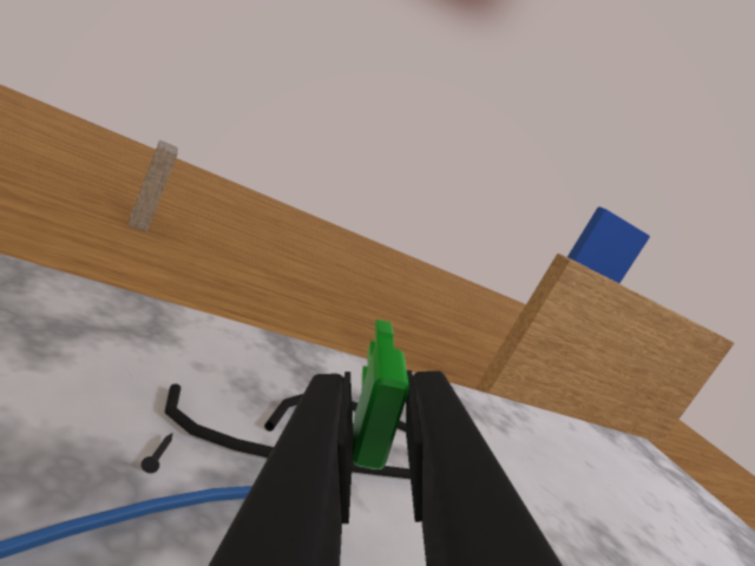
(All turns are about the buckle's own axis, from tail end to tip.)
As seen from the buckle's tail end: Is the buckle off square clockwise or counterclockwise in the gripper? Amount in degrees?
Clockwise, 16 degrees
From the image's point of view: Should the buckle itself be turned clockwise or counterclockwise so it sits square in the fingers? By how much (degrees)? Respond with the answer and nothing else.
Counterclockwise, 16 degrees
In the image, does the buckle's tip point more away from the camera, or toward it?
Away
